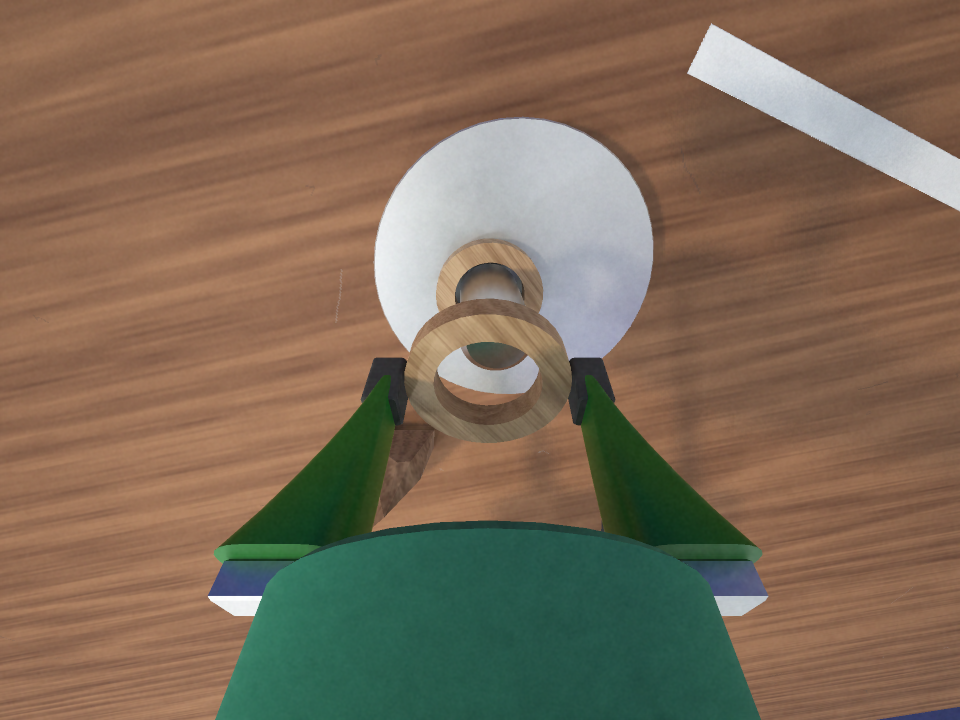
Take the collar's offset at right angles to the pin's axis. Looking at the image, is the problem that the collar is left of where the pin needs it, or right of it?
It's left of it.
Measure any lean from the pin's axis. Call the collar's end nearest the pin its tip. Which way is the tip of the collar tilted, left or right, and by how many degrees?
Right, 4 degrees
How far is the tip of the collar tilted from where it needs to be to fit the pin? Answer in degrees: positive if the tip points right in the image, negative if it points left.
+4°
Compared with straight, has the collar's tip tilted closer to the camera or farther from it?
Closer to the camera.
